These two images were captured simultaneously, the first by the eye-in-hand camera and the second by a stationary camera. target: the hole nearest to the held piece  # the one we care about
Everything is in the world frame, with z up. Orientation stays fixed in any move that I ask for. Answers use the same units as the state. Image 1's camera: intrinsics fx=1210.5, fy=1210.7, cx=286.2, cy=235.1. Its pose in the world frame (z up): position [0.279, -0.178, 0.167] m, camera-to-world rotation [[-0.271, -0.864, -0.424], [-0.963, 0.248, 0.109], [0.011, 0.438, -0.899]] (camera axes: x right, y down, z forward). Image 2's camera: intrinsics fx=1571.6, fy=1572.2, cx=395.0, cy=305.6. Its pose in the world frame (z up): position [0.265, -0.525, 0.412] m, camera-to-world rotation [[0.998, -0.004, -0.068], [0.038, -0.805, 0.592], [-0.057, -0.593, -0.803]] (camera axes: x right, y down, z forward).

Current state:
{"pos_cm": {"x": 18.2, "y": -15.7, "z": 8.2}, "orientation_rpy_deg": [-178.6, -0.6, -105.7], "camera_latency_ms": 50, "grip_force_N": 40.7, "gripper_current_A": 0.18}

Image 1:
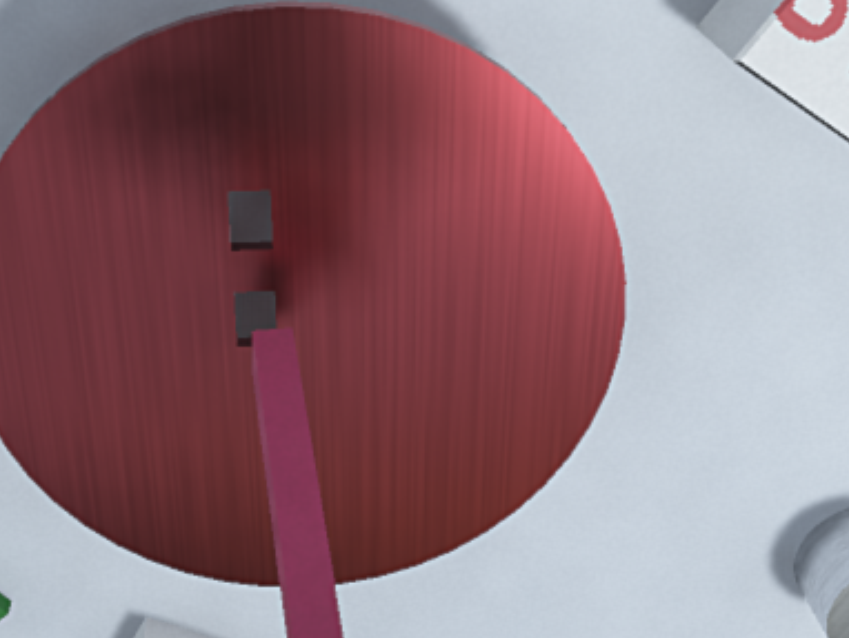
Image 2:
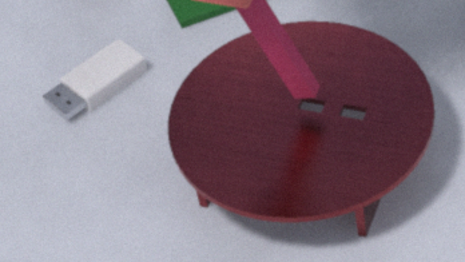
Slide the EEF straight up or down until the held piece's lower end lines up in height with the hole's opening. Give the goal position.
{"x": 18.2, "y": -15.7, "z": 7.4}
